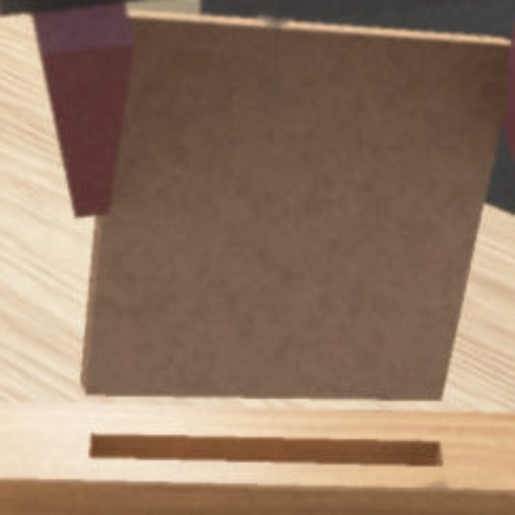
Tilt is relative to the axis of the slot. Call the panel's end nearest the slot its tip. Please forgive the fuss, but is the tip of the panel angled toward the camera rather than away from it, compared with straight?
Yes

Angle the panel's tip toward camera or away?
away

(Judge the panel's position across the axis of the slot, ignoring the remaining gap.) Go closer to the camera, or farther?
Farther.

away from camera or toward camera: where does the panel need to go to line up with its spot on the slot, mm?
away from camera, 2.5 mm

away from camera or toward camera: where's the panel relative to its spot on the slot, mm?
toward camera, 2.5 mm

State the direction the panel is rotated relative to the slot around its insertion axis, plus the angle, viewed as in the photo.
counterclockwise, 13°

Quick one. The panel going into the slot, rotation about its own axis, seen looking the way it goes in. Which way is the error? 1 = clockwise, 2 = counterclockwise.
2

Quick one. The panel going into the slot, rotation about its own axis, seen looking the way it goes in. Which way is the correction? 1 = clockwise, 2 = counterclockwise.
1

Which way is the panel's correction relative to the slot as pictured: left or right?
Right

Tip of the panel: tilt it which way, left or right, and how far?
4° to the right
